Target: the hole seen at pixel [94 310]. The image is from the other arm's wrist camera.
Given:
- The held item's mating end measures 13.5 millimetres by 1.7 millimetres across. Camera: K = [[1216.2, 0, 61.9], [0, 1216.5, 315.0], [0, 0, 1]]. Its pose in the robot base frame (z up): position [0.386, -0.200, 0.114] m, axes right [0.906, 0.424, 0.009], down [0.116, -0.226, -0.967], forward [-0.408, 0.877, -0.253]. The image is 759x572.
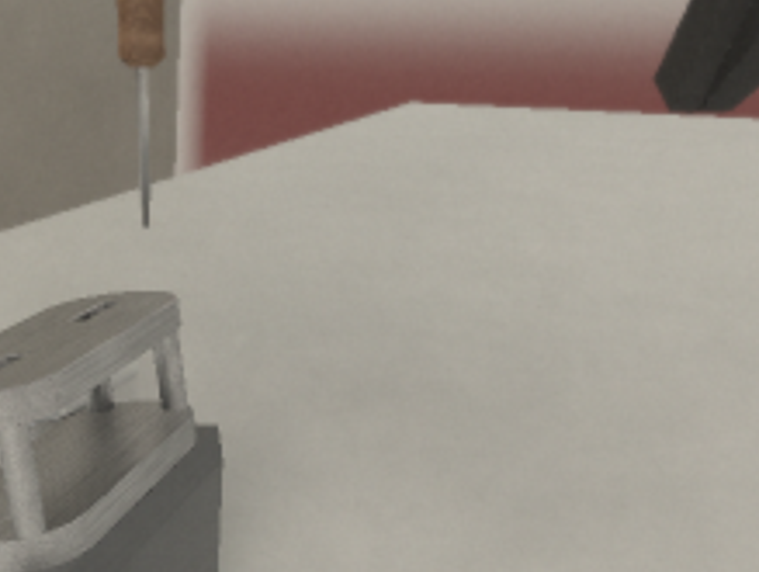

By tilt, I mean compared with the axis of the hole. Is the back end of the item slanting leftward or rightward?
It slants rightward.

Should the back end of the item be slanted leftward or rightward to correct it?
It should be slanted leftward.

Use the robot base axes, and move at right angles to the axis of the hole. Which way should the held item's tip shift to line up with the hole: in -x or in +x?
+x

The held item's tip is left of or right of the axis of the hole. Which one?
right

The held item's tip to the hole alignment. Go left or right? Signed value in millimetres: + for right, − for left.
-12.4

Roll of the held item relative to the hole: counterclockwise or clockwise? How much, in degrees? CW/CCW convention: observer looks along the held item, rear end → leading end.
Can't tell exactly from this view: probably between 14 deg counterclockwise and 42 deg counterclockwise. I'd look again from closer, or from another side.

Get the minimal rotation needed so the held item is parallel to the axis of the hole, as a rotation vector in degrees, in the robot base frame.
[0, -7, 0]

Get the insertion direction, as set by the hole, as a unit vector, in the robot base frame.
[0.18, 0.00, -0.98]

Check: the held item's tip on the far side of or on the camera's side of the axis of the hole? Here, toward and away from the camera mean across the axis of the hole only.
far side

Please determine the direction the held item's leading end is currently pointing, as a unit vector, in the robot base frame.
[0.06, -0.01, -1.00]
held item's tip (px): (145, 227)
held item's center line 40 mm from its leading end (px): (141, 47)
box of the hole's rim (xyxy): [68, 300, 119, 320]
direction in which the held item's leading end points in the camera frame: [0.04, 0.97, 0.22]
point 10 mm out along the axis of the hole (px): (86, 255)
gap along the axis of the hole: 6.0 mm
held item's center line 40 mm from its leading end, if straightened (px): (120, 49)
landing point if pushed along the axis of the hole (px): (149, 252)
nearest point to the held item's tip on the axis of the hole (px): (89, 277)
